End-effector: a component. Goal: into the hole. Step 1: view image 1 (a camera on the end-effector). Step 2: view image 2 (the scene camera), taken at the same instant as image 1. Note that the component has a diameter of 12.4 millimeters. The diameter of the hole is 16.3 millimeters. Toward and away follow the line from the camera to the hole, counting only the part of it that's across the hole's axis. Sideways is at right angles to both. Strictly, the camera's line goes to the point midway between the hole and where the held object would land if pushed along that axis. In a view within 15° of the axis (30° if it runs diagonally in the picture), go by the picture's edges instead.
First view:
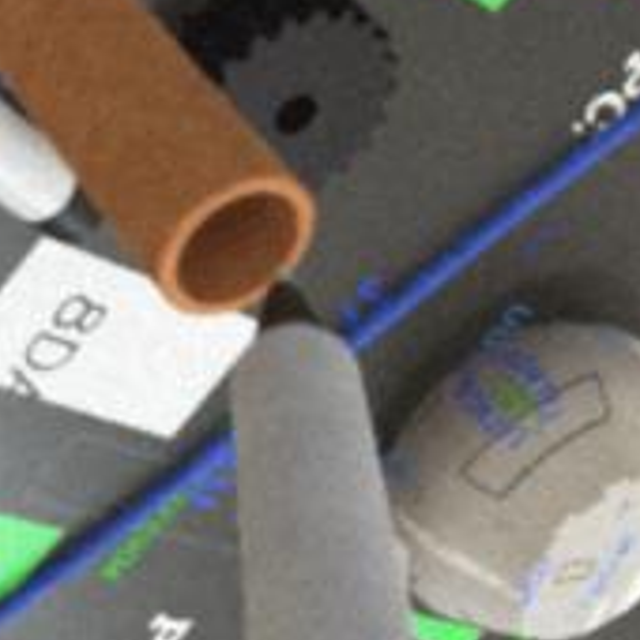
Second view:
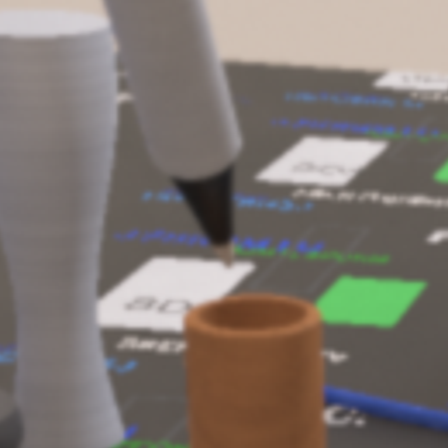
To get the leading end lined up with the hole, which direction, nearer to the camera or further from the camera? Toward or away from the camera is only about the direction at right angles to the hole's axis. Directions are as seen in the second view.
further

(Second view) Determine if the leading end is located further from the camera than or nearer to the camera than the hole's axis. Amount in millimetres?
nearer, 0.9 mm

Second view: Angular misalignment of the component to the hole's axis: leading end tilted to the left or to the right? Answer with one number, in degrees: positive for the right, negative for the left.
8

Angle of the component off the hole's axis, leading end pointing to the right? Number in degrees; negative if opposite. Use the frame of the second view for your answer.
8

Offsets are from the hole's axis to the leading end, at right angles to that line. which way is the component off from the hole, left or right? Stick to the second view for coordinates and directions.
left

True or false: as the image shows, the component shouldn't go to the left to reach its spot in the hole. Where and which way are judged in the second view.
True

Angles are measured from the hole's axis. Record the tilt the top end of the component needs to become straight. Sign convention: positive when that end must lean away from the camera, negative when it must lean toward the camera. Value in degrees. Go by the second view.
34°

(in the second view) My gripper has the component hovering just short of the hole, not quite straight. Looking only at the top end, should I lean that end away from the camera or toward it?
Away from the camera.
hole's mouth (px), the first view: (238, 249)
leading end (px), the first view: (279, 271)
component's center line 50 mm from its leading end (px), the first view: (313, 508)
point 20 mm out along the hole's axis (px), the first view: (331, 364)
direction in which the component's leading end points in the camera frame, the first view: [-0.02, -0.24, 0.97]
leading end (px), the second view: (229, 266)
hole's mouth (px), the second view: (252, 314)
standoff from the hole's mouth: 8.1 mm
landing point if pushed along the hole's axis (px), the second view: (231, 316)
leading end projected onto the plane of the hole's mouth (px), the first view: (243, 226)
